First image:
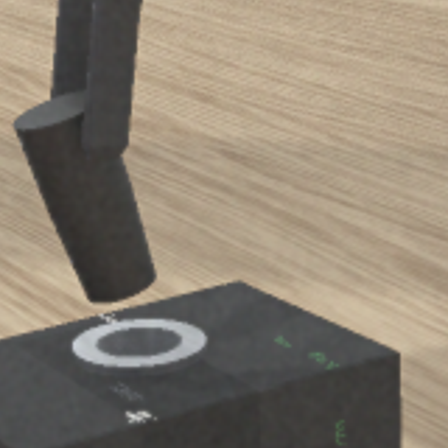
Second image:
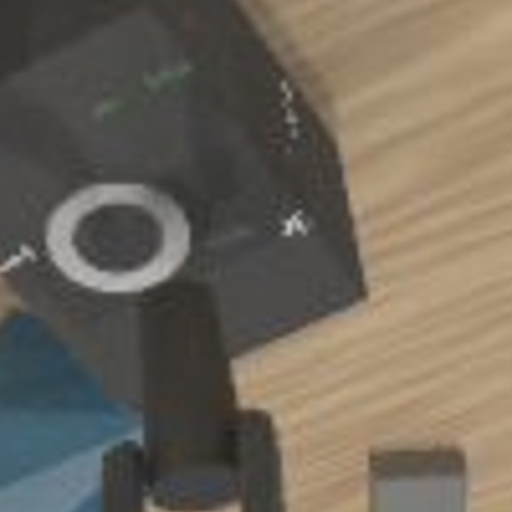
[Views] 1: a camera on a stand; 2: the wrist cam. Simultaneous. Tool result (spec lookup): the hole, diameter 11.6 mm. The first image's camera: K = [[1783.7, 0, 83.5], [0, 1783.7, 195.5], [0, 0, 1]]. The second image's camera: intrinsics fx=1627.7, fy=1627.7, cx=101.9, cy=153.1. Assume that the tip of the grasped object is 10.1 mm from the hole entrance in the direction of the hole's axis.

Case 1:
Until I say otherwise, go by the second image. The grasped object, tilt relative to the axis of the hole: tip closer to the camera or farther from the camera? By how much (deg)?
15 degrees closer
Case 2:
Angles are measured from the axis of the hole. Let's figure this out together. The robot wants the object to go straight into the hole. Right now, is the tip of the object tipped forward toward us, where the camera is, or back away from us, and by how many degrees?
Forward toward us, 15 degrees.
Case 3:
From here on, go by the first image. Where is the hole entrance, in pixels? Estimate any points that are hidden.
(139,342)
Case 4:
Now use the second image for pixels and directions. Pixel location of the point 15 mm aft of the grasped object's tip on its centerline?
(190,410)
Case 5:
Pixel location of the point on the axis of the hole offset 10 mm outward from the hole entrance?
(119,292)
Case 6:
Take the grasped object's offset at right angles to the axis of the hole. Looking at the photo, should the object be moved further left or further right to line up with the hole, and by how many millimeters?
Further left, 6.7 mm
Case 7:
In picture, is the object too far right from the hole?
Yes
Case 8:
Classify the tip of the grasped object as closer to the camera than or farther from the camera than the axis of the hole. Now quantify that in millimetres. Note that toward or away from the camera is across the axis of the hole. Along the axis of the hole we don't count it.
1.6 mm farther
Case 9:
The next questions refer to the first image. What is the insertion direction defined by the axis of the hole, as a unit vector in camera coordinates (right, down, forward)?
[0.07, 0.96, 0.27]
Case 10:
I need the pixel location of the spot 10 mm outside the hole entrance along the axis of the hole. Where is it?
(134,270)
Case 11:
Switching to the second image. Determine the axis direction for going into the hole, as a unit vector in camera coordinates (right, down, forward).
[-0.01, -0.61, 0.79]
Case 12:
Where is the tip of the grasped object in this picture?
(175,301)
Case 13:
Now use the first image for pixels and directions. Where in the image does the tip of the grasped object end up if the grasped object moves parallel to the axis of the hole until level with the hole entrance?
(126,360)
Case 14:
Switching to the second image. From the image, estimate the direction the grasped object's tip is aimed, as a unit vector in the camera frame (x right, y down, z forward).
[-0.08, -0.79, 0.61]
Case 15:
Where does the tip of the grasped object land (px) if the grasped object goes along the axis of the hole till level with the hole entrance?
(172,246)
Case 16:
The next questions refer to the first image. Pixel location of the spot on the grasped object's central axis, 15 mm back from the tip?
(83,181)
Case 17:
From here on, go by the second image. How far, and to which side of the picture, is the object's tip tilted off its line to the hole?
4° to the left
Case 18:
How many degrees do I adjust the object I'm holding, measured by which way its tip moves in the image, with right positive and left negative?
4°
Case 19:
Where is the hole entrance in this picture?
(118,238)
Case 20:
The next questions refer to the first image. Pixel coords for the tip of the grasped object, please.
(121,286)
